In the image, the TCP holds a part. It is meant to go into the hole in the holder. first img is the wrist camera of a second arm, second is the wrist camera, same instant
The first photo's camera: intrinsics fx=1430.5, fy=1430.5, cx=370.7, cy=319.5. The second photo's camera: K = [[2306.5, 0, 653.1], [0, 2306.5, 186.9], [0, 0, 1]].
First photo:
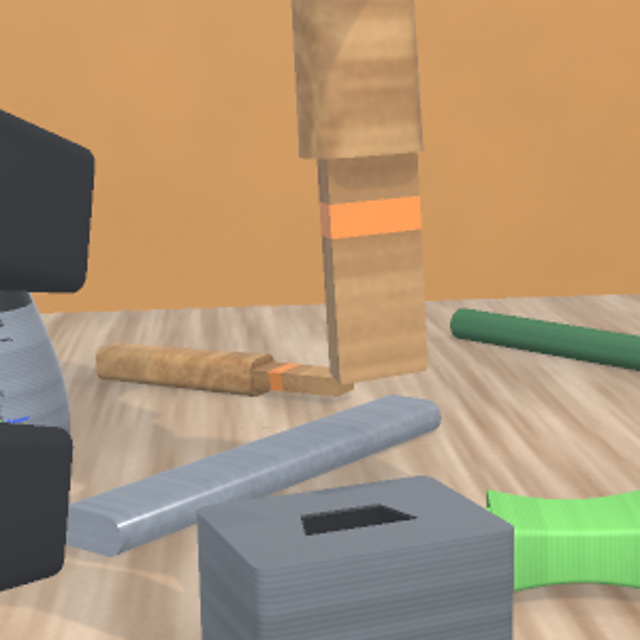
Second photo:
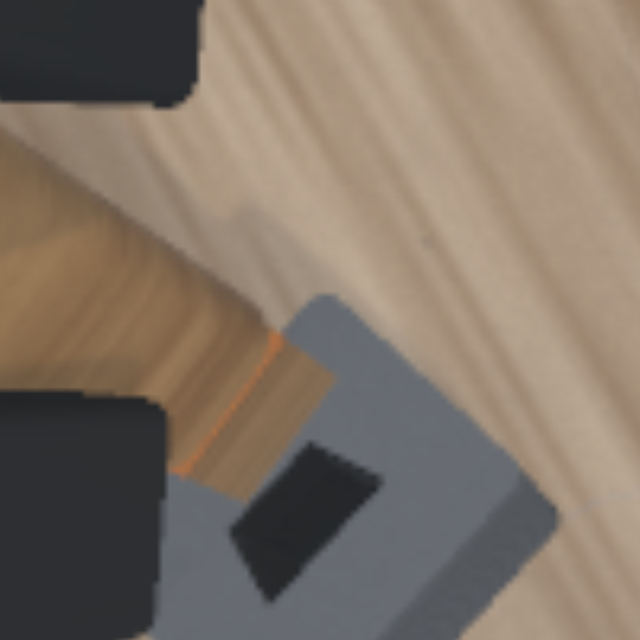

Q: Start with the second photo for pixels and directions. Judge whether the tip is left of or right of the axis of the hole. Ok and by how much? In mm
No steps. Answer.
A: right, 0.4 mm

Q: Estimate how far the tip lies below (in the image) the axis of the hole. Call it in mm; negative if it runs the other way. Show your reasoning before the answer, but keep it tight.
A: Tip at (267, 421), hole at (297, 514)
Gap along the axis ≈ 11.0 mm
Pushed straight in, it lands at (307, 448)
Its miss has a component of 65.8 px up in the image
Scale that way ≈ 17.33 px/mm
Offset = 65.8 / 17.33 = 3.8 mm
Answer: -3.8

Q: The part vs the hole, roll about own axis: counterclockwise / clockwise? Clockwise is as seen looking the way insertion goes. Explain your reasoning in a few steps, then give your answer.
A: Across its tip, its midline runs from (222, 482) to (311, 361)
Matched to the hole, that would run from (215, 476) to (317, 366)
So it's rolled about 7° counterclockwise
Answer: counterclockwise

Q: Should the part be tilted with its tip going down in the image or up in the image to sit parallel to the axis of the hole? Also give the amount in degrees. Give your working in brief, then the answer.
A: Tip at (267, 421)
30 mm back along its center line: (78, 312)
If it were straight, that would be at (110, 315)
The difference has a component of 3.5 px up in the image
At about 24.14 px/mm, that's 3.5 / 24.14 = 0.1 mm
Its rear end leans asin(0.1 / 30) = 0° that way
Answer: 0 degrees

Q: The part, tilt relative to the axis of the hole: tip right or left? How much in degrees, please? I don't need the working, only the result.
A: right, 3 degrees

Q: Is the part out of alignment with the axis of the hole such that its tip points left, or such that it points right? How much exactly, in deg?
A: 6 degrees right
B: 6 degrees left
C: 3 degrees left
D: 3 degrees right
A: D
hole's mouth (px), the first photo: (351, 518)
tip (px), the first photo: (373, 374)
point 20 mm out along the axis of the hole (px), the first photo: (346, 270)
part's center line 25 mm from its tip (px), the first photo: (355, 61)
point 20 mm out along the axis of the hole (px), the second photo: (216, 472)
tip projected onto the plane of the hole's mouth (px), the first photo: (375, 505)

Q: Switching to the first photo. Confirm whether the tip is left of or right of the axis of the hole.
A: right

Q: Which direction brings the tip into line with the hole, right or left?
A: left
